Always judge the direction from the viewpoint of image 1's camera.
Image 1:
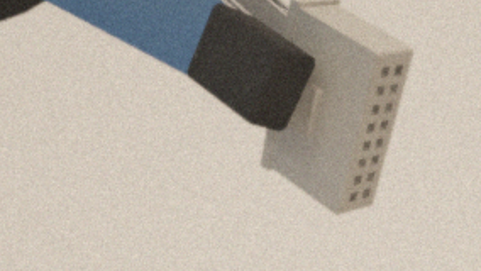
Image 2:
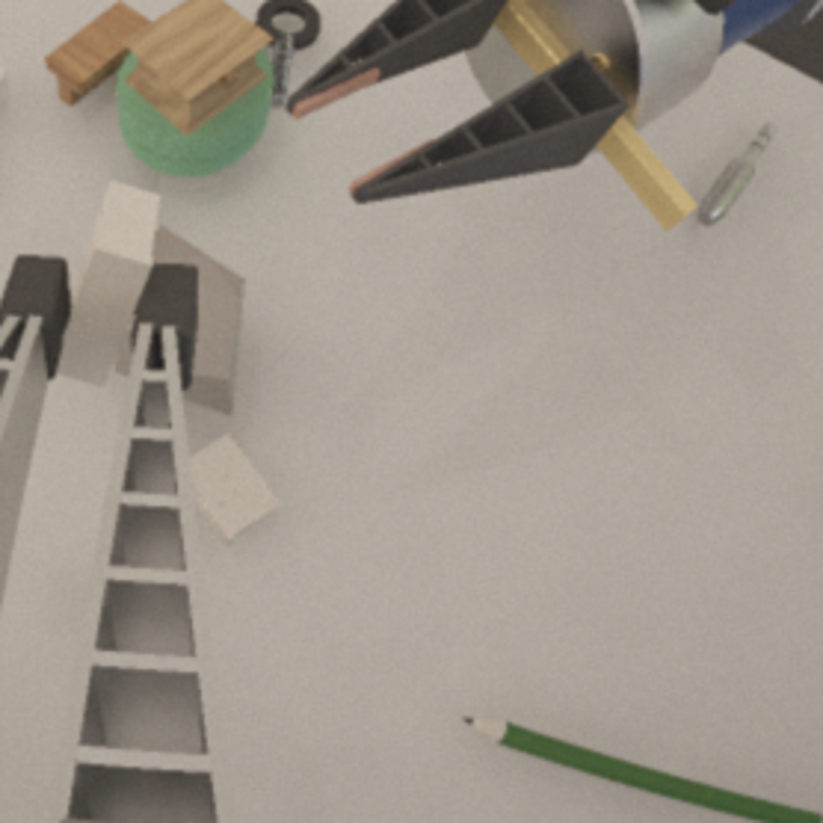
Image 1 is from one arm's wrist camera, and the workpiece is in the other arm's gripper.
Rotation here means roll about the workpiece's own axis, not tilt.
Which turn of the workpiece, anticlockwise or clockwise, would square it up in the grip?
Clockwise

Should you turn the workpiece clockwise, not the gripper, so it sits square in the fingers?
Yes
